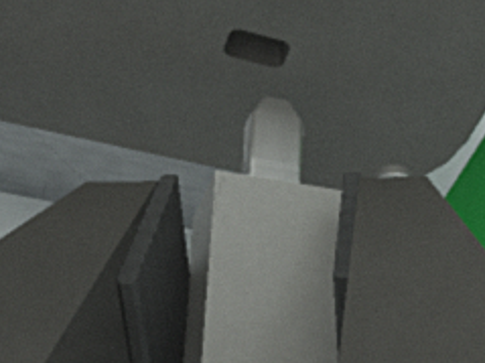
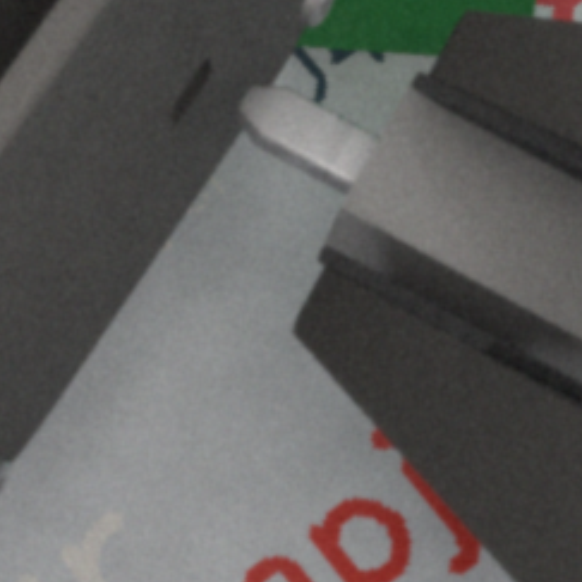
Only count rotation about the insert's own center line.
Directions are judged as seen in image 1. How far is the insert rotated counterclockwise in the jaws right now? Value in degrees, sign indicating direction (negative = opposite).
-21
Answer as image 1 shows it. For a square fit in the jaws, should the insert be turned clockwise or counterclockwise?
counterclockwise
